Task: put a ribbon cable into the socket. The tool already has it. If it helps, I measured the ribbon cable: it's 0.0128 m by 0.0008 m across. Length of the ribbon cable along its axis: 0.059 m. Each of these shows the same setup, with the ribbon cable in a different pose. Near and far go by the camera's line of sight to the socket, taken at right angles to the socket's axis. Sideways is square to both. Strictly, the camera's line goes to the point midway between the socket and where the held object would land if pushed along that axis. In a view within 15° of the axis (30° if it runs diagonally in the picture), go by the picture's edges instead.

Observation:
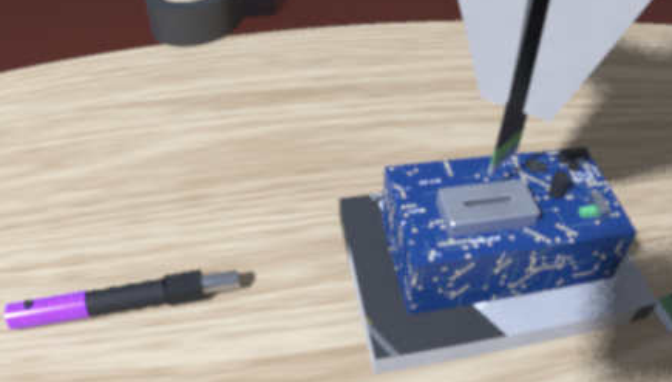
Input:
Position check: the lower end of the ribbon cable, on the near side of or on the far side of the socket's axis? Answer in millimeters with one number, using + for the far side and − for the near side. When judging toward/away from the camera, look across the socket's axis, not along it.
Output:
11

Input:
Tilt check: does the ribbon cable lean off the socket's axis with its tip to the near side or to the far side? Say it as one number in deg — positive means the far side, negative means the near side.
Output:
9

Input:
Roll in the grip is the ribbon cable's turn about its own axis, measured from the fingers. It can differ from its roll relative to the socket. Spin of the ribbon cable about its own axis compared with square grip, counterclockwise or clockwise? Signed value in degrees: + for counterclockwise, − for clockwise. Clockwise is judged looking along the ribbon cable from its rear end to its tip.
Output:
-20

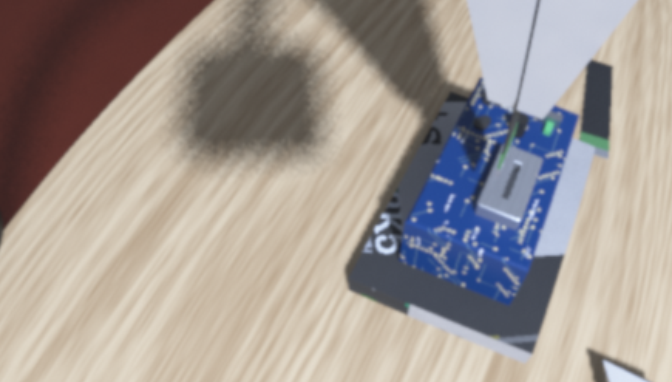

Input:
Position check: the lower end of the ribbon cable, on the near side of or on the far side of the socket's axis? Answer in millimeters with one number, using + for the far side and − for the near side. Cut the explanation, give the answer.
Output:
-2

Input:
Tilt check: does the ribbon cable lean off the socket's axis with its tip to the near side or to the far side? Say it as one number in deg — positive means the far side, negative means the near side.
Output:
0

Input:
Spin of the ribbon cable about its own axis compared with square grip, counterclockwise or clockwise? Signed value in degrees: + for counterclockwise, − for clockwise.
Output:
-1

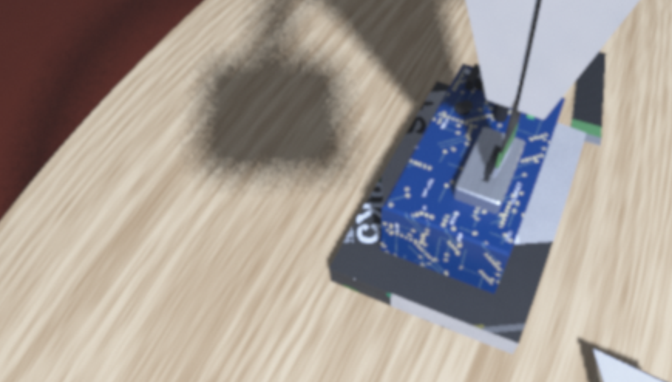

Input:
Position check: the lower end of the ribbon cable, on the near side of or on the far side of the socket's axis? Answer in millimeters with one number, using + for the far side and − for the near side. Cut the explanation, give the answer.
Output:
-1

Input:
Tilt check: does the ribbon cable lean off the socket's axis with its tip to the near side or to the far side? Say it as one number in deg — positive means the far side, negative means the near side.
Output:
0

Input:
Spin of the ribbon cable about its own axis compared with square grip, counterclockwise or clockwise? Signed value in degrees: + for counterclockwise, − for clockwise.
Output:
-4

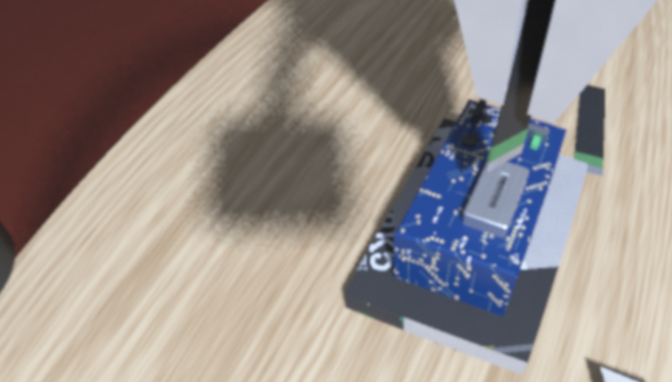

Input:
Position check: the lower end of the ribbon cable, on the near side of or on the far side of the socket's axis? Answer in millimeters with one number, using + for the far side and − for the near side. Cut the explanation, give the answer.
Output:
-2

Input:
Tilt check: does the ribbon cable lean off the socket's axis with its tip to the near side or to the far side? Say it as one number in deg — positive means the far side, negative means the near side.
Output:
4

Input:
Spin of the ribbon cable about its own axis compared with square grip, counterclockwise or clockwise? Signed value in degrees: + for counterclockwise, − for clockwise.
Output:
-32

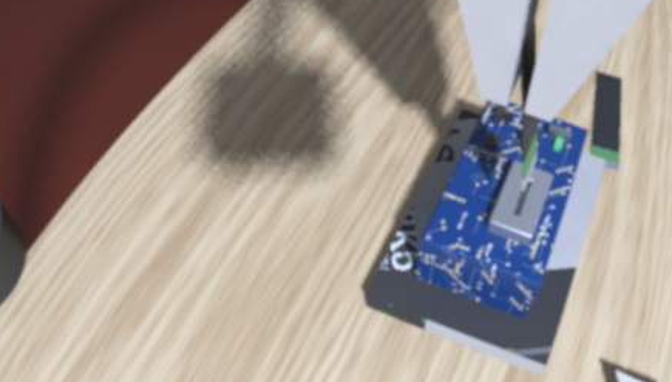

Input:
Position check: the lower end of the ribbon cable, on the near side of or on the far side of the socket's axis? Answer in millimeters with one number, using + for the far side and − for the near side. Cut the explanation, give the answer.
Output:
-5

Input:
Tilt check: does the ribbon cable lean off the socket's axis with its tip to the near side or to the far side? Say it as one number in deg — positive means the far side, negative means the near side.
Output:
-5

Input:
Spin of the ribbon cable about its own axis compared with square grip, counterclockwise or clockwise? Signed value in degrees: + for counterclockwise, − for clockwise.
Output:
-1

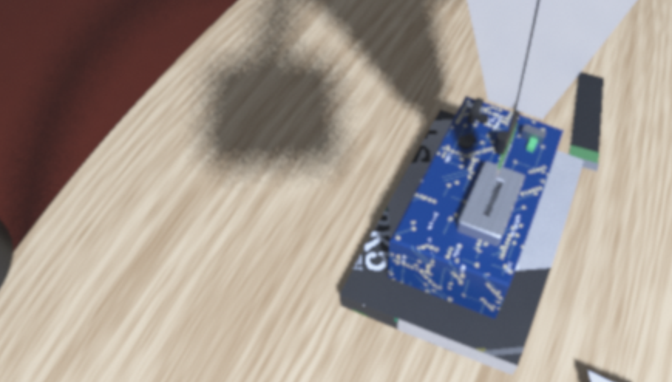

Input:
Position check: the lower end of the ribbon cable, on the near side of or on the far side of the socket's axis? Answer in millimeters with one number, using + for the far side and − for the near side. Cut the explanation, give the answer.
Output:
0

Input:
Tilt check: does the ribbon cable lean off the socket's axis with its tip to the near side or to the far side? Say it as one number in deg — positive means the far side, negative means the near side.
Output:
0

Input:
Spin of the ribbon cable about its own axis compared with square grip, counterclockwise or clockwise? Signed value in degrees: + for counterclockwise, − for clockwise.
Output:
0
